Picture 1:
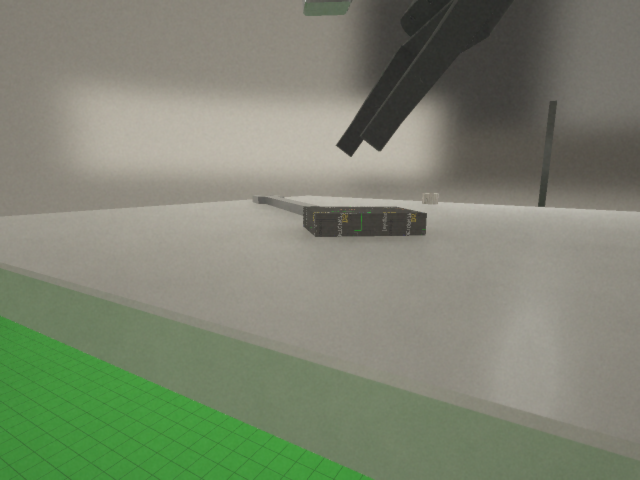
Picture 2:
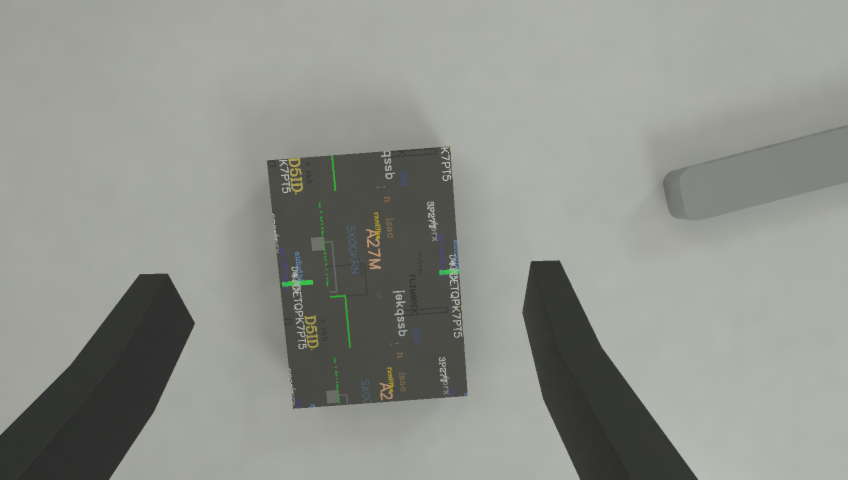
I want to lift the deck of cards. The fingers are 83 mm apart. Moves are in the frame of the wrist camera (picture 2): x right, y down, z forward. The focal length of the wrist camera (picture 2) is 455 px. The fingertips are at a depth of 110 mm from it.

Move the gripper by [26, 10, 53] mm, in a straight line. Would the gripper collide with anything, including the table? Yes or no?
Yes

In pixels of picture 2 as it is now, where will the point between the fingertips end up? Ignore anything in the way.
[450, 303]

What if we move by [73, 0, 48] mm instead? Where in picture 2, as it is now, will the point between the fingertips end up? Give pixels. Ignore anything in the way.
[585, 277]

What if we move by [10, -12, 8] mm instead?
[398, 245]

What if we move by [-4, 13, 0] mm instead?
[336, 349]

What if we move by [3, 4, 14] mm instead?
[372, 301]

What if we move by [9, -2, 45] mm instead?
[401, 271]

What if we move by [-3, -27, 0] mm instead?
[343, 181]

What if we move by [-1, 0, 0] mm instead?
[351, 294]
